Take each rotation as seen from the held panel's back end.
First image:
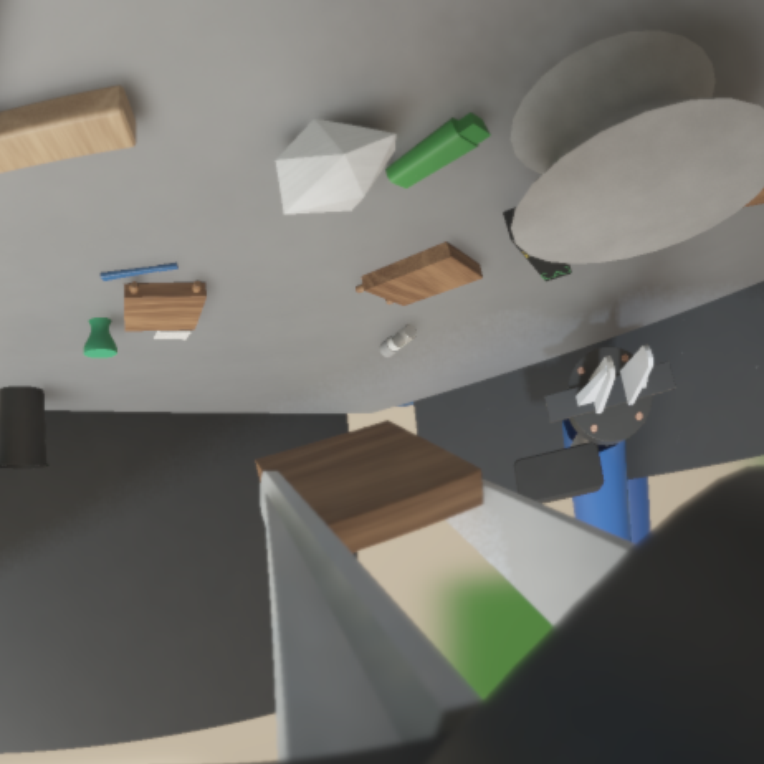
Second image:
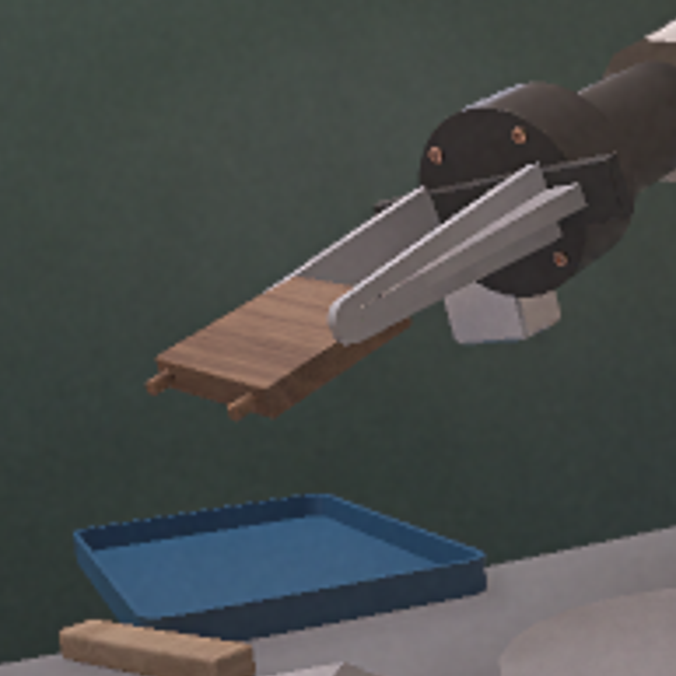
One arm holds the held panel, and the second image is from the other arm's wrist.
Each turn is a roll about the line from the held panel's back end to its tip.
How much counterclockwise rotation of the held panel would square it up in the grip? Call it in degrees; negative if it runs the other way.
-15

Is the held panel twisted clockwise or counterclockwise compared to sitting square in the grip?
counterclockwise

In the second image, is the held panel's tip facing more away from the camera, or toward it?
toward
